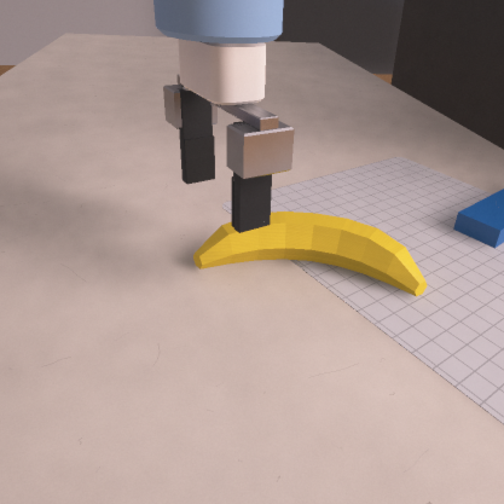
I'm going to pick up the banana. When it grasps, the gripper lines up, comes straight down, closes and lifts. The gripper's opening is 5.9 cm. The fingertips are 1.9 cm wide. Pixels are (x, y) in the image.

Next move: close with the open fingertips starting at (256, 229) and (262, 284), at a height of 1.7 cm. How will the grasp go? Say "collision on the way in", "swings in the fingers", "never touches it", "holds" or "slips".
collision on the way in
